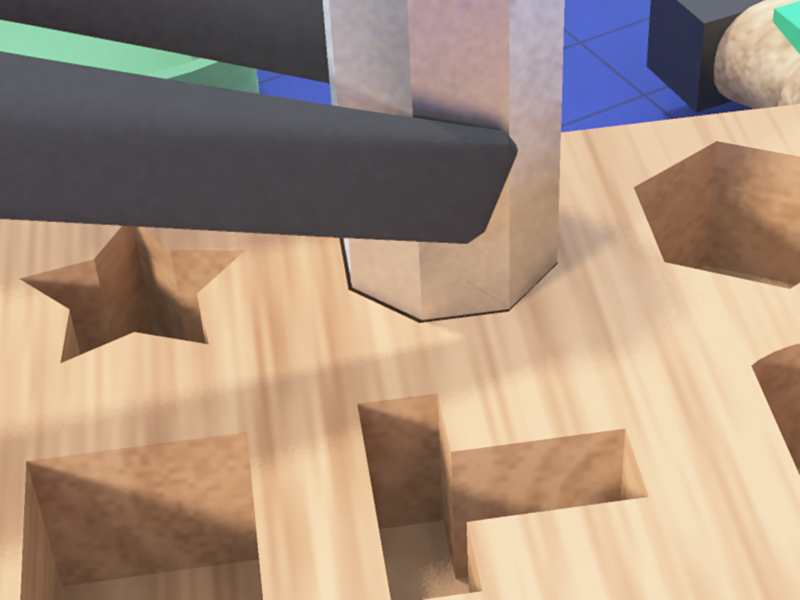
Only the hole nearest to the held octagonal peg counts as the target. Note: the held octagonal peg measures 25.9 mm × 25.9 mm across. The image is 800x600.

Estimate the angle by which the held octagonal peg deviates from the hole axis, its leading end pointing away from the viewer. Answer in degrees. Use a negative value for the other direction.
0
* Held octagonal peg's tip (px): x=448, y=247
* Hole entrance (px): x=446, y=249
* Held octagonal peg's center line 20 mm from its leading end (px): x=444, y=117
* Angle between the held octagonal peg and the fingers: 70 degrees
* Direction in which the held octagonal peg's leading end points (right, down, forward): [0.04, 0.75, 0.66]
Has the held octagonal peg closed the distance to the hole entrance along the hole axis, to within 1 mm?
Yes
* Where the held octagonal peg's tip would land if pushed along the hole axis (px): x=448, y=248
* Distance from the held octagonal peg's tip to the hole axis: 0 mm
